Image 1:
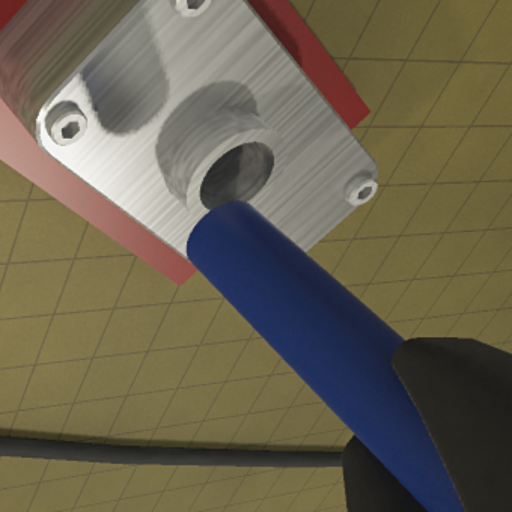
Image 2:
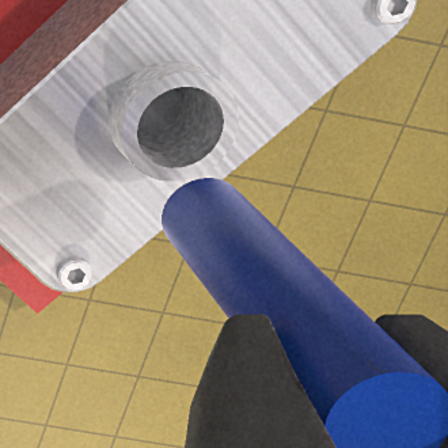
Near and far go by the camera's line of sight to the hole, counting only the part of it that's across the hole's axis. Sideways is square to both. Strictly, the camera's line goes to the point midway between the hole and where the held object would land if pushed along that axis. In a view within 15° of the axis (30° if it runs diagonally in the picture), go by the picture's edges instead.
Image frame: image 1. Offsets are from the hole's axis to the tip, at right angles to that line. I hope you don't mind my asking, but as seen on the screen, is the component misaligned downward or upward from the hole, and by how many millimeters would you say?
Downward, 7.8 mm
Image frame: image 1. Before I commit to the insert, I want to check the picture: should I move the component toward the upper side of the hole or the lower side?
Move it toward the upper side in the picture.
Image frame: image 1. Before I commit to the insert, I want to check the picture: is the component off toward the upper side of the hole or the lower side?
It's off toward the lower side in the picture.
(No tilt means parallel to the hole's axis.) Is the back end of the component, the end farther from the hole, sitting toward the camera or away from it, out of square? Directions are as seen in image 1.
Toward the camera
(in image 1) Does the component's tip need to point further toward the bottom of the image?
No
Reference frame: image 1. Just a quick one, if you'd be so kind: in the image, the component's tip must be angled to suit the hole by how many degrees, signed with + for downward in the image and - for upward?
-2°
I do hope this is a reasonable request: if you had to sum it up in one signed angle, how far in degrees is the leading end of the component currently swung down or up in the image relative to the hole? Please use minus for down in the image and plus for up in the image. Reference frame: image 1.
-2°
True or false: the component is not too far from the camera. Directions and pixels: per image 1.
True
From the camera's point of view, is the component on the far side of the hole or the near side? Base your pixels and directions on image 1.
The near side
